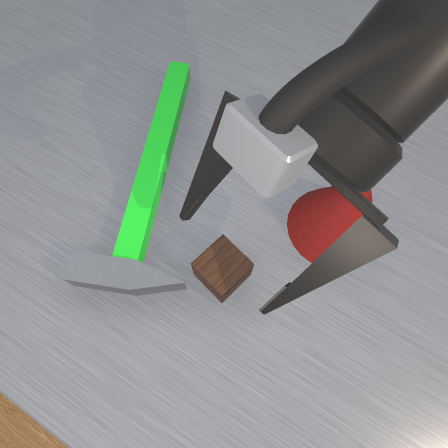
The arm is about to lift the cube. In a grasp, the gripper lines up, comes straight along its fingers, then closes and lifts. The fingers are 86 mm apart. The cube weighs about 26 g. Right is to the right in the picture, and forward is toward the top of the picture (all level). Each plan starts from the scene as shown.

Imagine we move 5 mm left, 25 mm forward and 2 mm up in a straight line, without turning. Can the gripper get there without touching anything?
Yes.

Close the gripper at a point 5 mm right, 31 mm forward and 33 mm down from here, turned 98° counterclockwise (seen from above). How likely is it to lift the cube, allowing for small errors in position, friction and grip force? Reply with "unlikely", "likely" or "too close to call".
unlikely

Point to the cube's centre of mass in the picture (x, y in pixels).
(222, 269)

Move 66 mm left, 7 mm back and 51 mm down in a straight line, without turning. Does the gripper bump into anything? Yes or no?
Yes

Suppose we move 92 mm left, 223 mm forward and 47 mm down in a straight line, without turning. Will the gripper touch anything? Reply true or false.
true
